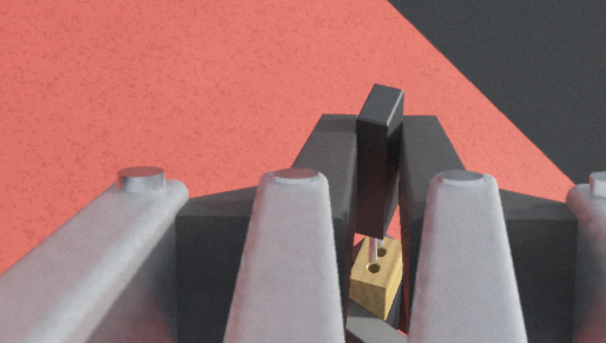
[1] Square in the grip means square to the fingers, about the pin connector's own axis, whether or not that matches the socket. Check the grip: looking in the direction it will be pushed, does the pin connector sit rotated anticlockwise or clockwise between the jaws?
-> It sits rotated clockwise between the jaws.
